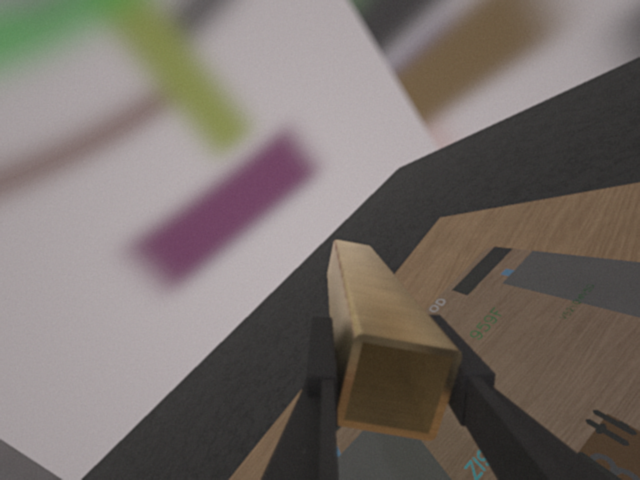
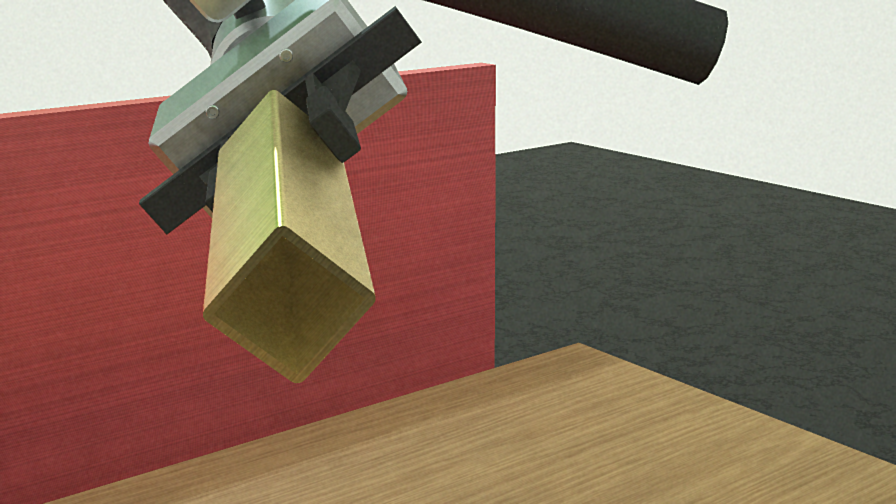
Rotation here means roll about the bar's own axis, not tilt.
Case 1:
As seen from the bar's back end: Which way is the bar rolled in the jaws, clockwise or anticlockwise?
clockwise
